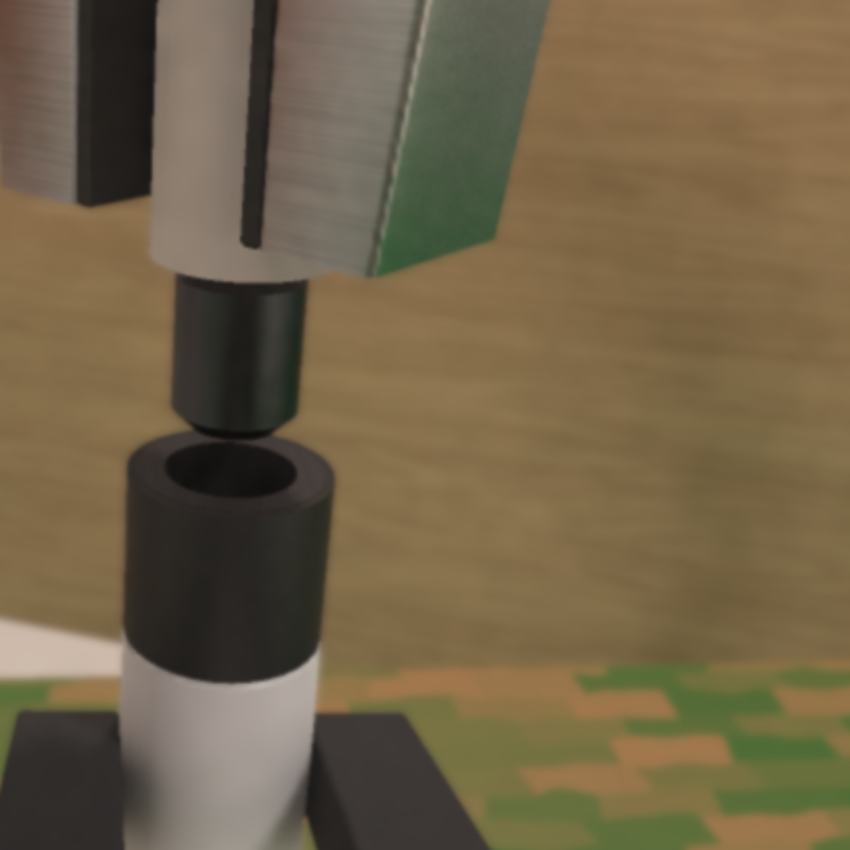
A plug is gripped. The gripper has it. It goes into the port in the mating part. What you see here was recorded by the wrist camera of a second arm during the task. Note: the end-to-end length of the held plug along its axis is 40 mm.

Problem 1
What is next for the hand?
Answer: It's lined up and straight, so push it straight in.

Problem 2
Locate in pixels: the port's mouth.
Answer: x=230, y=469

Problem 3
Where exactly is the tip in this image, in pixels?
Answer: x=233, y=423

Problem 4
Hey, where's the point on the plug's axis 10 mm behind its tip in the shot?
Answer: x=239, y=305

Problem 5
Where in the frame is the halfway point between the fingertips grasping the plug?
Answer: x=231, y=210

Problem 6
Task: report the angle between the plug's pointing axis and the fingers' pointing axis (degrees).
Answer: 0°

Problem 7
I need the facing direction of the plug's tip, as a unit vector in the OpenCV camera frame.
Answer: [-0.02, 0.93, 0.36]

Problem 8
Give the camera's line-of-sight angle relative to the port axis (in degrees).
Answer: 65°

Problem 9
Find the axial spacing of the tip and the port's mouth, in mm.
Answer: 4.1 mm

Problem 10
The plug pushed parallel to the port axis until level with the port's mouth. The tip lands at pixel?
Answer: x=230, y=469
